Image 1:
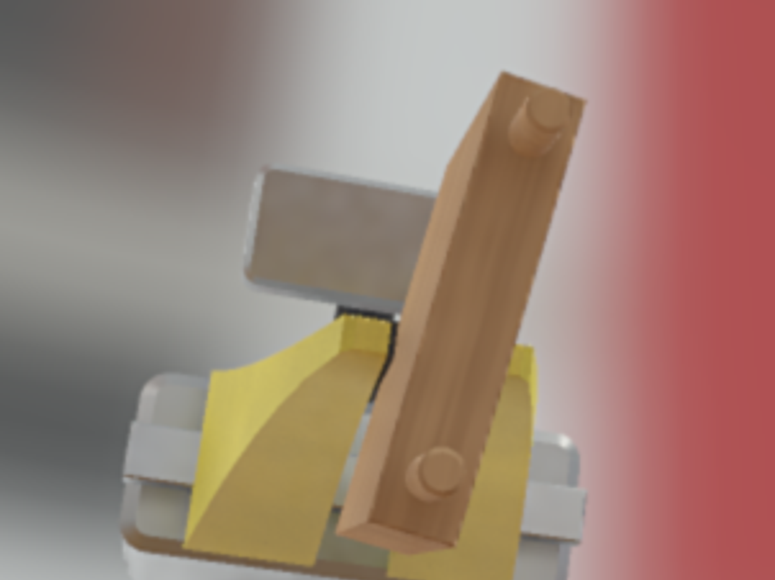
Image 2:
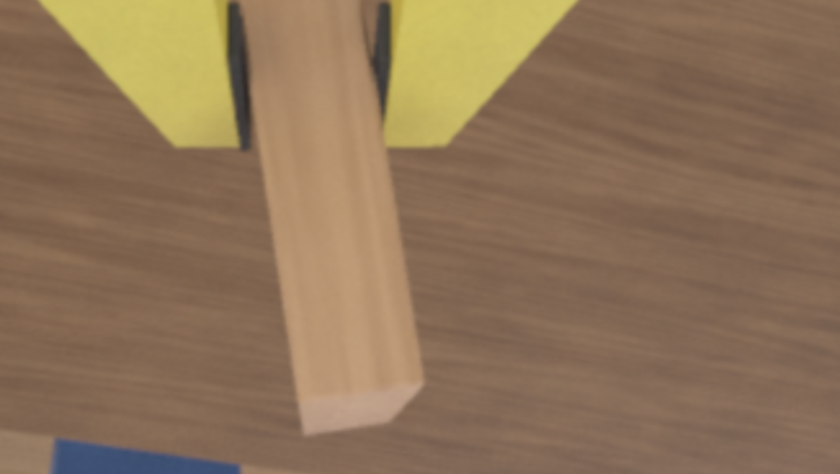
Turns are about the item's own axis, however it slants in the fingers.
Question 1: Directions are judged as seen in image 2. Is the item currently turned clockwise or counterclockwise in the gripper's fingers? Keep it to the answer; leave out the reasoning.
Counterclockwise
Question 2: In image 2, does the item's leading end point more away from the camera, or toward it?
Away
